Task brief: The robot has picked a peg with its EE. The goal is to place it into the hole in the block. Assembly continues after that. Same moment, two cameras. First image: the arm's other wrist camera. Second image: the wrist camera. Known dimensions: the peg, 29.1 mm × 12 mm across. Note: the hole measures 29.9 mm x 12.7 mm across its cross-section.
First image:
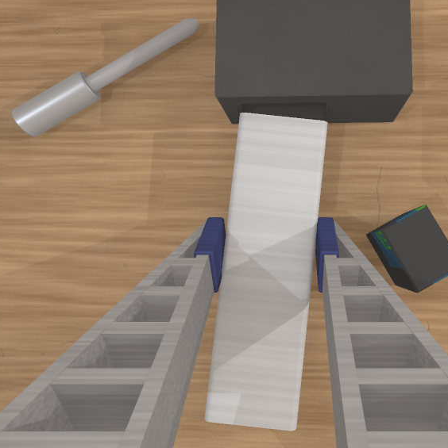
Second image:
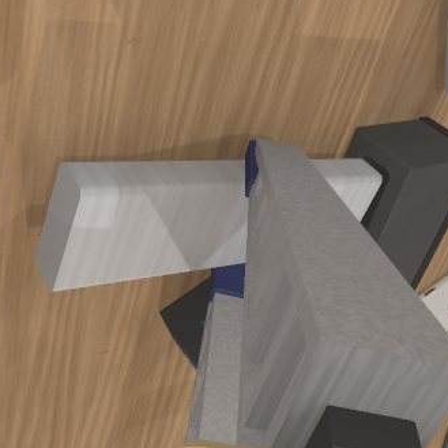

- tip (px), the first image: [284, 122]
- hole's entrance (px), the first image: [283, 111]
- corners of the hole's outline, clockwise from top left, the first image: [236, 104], [328, 103], [326, 117], [243, 118]
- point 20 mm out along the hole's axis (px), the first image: [283, 168]
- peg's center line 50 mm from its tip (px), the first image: [268, 269]
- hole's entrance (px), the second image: [359, 201]
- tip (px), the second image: [351, 204]
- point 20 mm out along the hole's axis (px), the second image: [315, 211]
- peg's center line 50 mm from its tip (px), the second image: [228, 214]
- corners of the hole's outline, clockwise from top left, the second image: [362, 152], [390, 173], [357, 249], [332, 226]
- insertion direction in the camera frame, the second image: [0.78, -0.12, 0.62]
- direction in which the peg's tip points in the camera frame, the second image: [0.76, -0.02, 0.65]
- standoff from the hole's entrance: 4 mm
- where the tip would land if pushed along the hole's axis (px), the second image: [359, 202]
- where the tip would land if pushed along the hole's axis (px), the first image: [284, 111]
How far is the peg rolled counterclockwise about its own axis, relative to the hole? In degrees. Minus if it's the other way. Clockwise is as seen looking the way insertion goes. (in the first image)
-2
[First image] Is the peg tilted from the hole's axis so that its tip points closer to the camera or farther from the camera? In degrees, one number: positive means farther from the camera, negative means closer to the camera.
-2
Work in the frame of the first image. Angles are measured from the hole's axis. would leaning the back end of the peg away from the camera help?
no
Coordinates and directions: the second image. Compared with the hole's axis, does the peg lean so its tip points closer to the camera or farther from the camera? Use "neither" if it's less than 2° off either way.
farther
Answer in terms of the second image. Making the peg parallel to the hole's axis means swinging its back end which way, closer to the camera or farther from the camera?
farther
